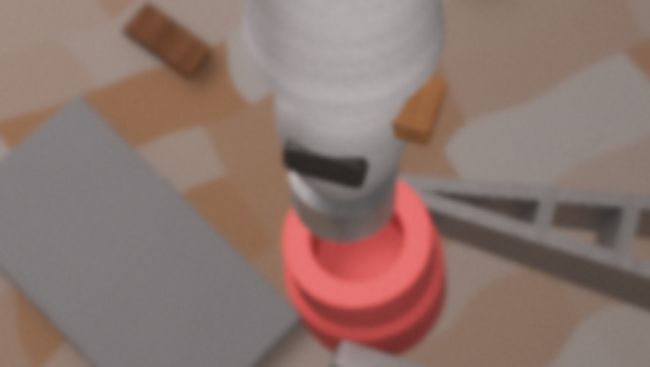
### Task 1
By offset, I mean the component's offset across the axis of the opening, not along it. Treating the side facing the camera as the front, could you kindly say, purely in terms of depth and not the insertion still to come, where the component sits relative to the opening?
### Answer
In front of it
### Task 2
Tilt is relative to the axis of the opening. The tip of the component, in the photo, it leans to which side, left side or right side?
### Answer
left
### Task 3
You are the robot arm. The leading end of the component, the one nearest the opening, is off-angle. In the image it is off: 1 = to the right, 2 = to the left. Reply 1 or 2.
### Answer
2
